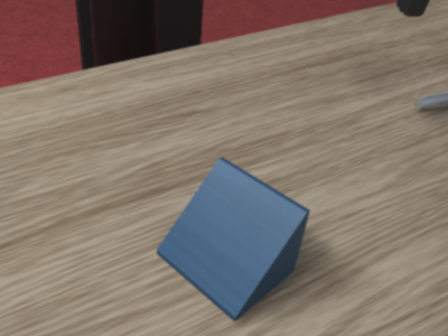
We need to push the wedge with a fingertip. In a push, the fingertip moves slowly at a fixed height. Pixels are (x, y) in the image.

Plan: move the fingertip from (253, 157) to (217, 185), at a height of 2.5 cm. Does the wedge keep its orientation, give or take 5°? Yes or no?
No
